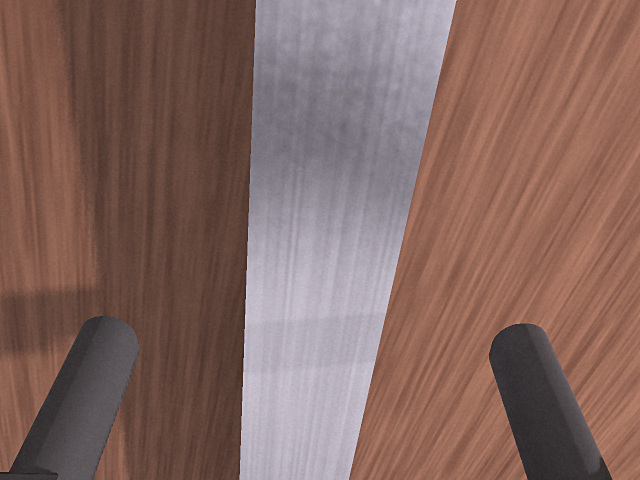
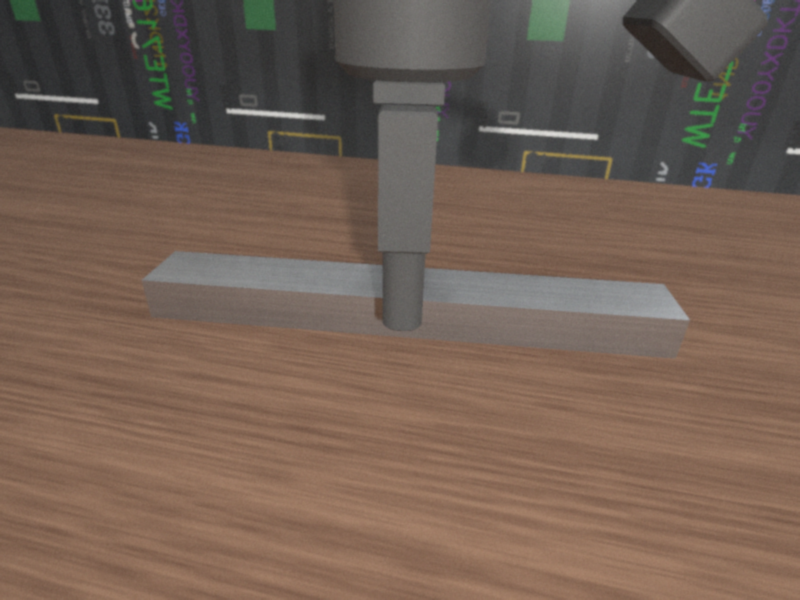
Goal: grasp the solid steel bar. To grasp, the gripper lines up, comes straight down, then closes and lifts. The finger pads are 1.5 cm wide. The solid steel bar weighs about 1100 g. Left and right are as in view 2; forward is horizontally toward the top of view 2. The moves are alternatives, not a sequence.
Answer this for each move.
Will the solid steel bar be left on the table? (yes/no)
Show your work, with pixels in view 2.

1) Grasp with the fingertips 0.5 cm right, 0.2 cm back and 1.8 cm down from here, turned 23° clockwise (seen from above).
Open fingertips: [377, 352] and [442, 274]
Their height above the table: 0.7 cm
Way in: clear.
The fingers overlap it by 1.2 cm from their tips.
They meet a corner or a slope.
That's too steep for friction to hold.
Answer: yes

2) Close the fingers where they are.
Open fingertips: [402, 315] and [405, 236]
Their height above the table: 2.5 cm
Way in: clear.
Between the pads: nothing. They close 0.6 cm short of it.
Answer: yes

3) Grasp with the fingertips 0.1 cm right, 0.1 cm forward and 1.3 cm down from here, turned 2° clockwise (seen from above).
Open fingertips: [400, 342] and [409, 260]
Their height above the table: 1.2 cm
Way in: clear.
The fingers overlap it by 0.8 cm from their tips.
Width at the pads: 3.0 cm
Once gripped, the pads press on it head-on.
Weight: about 1100 g
Center of mass: [406, 300], 0.1 cm horizontally from the middle of where it's gripped
The pads can hold that.
Answer: no

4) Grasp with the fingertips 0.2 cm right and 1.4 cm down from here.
Open fingertips: [405, 346] and [407, 262]
Their height above the table: 1.1 cm
Way in: clear.
The fingers overlap it by 0.8 cm from their tips.
Width at the pads: 3.0 cm
Once gripped, the pads press on it about 5° from head-on.
Weight: about 1100 g
Center of mass: [406, 300], 0.0 cm horizontally from the middle of where it's gripped
The pads can hold that.
Answer: no

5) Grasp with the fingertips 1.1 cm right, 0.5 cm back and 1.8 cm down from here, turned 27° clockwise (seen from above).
Open fingertips: [386, 354] and [458, 278]
Their height above the table: 0.7 cm
Way in: clear.
The fingers overlap it by 1.3 cm from their tips.
They meet a corner or a slope.
That's too steep for friction to hold.
Answer: yes
